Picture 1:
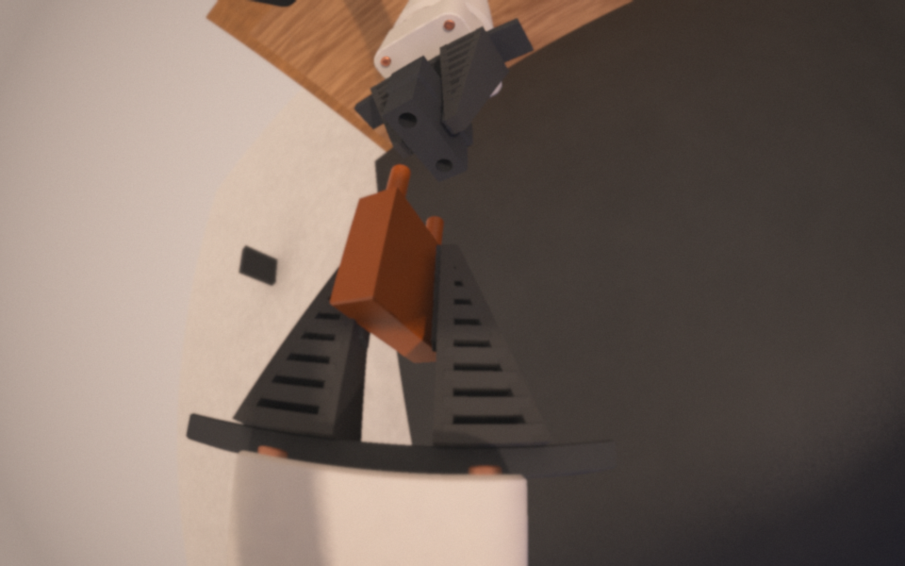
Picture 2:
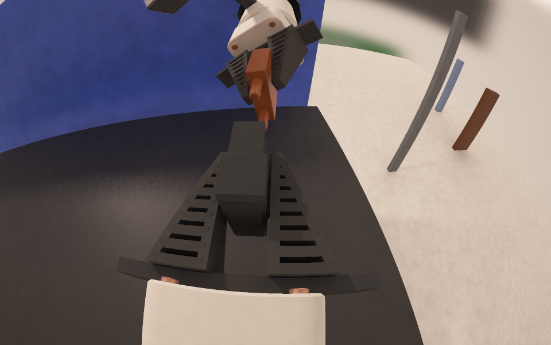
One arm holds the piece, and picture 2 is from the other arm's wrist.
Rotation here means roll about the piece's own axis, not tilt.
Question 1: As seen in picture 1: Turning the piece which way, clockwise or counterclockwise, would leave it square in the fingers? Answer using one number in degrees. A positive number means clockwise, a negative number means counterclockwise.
24.6
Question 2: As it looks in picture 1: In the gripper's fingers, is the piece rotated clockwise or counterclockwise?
counterclockwise
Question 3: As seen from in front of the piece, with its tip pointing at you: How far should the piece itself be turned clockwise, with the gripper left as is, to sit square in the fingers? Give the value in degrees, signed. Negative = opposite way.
-24.6
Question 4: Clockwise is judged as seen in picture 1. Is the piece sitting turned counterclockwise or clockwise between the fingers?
counterclockwise
